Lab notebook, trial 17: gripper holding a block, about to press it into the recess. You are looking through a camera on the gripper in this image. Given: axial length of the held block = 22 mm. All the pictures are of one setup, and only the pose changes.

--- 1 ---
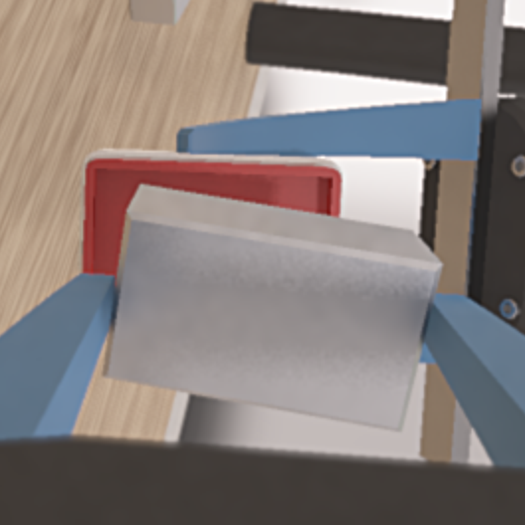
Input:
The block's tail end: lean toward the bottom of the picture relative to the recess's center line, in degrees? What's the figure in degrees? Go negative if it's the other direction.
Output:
7
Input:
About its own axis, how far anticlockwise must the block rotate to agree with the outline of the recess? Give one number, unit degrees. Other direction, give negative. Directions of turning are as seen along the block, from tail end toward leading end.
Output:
7
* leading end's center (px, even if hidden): (260, 279)
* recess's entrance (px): (209, 244)
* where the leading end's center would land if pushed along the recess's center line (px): (244, 253)

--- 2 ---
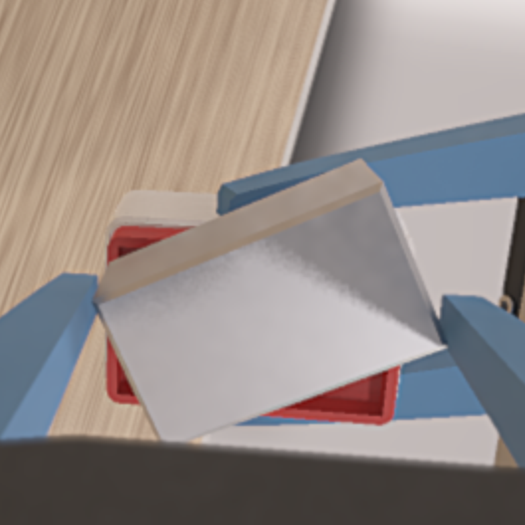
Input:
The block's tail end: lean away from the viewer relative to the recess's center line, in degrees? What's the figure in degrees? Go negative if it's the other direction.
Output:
-6
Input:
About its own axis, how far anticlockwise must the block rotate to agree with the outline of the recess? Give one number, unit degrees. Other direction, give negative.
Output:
-26
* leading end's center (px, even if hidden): (261, 279)
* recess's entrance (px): (251, 332)
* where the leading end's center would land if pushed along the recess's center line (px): (261, 272)

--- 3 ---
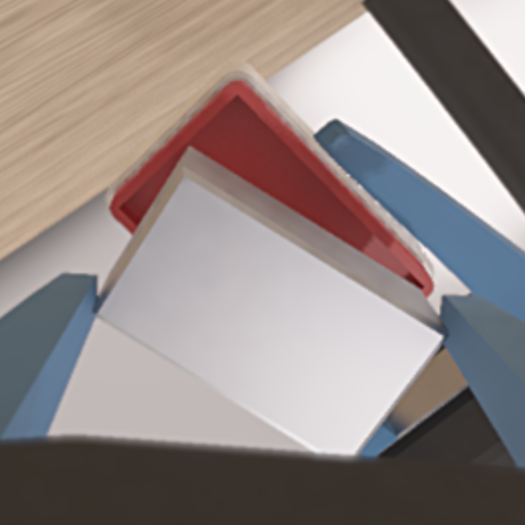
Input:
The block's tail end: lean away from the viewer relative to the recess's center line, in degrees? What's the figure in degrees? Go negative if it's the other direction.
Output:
-4
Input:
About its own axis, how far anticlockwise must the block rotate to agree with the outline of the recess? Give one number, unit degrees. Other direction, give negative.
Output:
-14
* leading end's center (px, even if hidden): (261, 279)
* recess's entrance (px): (270, 247)
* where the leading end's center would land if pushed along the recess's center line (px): (259, 259)

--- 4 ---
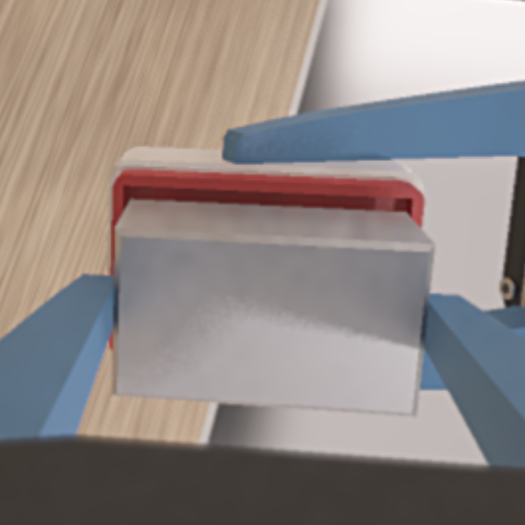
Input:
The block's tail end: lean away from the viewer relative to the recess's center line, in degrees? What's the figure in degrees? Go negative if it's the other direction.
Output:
0
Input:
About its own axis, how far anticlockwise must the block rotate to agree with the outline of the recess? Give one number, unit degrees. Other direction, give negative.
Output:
0
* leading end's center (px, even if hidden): (261, 279)
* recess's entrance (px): (260, 276)
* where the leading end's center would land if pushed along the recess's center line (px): (260, 276)

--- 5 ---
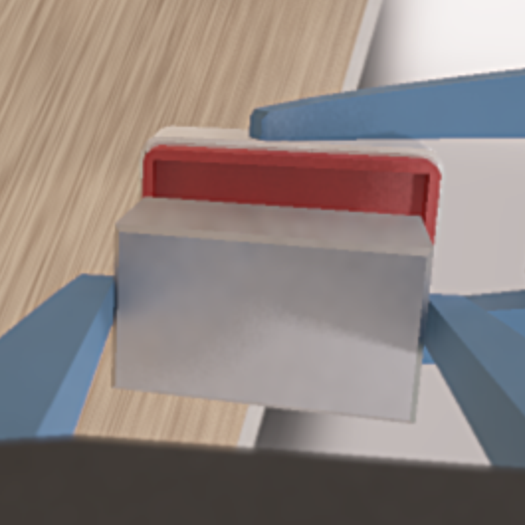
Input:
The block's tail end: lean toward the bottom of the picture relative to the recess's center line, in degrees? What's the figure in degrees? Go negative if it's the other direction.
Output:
0
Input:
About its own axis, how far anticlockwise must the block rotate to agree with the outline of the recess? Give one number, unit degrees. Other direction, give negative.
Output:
0
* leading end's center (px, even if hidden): (273, 280)
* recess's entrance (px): (282, 247)
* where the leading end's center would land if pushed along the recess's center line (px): (273, 262)
